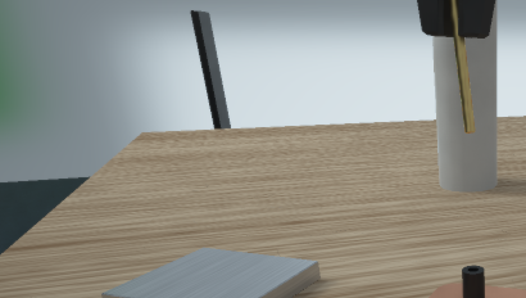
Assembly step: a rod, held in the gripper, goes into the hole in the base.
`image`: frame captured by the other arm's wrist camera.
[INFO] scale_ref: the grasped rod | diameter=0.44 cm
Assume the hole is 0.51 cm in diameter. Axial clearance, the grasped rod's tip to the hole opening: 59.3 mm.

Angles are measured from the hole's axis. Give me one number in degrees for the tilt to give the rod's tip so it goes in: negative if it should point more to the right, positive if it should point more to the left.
+6°
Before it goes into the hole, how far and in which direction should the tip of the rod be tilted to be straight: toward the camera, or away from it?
9° away from the camera
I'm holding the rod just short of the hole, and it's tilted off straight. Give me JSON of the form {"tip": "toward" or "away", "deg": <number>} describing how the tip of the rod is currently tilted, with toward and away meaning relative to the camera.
{"tip": "toward", "deg": 9}
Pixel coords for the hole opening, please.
[473, 269]
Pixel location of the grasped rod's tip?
[470, 133]
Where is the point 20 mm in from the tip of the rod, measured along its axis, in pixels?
[464, 80]
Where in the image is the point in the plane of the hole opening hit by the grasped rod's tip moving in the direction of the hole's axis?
[473, 269]
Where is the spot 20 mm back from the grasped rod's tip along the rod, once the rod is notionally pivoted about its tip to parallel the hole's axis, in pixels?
[469, 80]
